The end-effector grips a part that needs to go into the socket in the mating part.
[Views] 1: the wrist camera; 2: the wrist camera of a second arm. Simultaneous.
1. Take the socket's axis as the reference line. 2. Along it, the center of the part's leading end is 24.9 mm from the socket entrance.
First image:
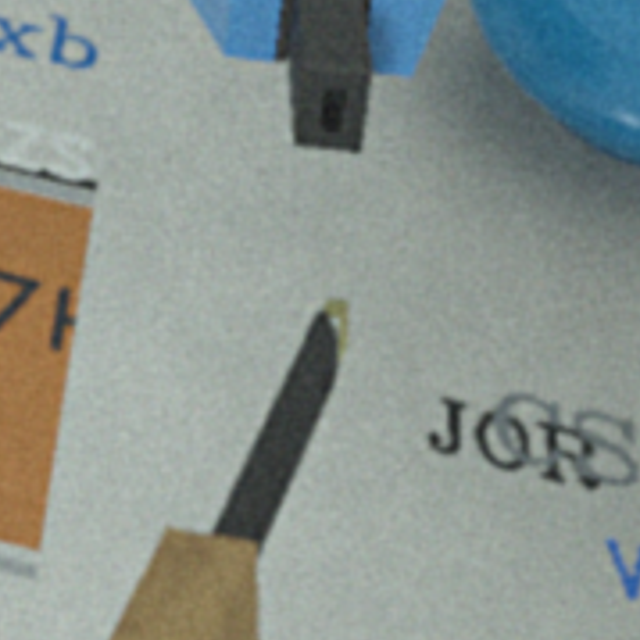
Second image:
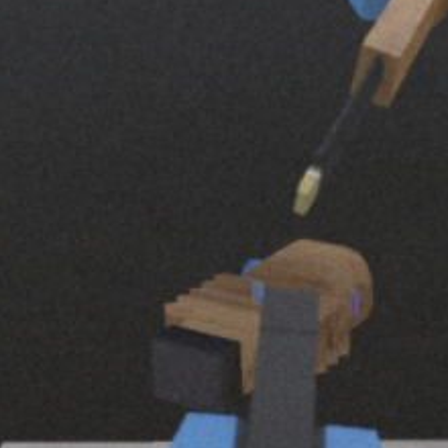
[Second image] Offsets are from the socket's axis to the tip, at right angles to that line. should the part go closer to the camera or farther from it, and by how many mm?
closer to the camera, 3.8 mm
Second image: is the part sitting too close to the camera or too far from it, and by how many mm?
too far from the camera, 3.8 mm
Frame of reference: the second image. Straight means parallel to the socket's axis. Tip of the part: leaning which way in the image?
Left
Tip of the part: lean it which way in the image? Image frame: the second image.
Right
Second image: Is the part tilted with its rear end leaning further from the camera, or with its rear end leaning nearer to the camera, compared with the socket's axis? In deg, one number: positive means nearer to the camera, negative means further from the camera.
-1
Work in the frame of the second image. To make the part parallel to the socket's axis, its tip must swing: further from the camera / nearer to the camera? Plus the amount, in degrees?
further, 1°
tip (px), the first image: (340, 316)
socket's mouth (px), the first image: (333, 110)
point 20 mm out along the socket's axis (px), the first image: (347, 236)
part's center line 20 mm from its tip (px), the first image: (269, 470)
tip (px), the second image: (300, 203)
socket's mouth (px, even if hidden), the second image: (289, 319)
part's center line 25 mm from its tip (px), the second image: (358, 103)
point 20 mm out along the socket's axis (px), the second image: (297, 200)
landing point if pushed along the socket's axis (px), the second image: (289, 350)
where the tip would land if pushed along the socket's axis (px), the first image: (324, 150)
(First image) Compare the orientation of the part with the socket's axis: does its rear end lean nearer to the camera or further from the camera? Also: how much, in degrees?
nearer, 3°
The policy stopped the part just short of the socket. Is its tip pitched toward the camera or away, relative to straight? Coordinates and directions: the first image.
Its tip is pitched away from the camera.
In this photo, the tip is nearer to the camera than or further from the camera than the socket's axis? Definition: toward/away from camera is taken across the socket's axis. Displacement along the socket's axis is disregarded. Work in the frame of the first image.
further
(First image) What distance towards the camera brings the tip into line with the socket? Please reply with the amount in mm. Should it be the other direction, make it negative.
3.7
